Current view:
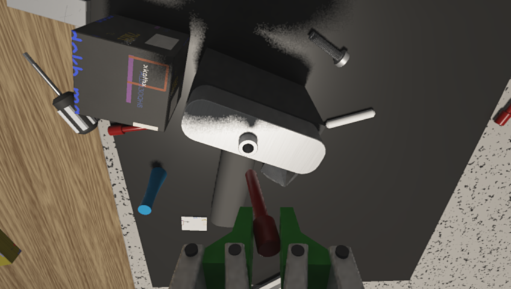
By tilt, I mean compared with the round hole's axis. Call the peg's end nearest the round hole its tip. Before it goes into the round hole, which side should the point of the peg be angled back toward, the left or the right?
It should be angled back toward the right.
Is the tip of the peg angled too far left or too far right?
Too far left
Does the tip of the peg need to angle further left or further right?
Further right
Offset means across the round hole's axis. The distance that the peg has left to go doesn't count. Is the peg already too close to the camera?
Yes
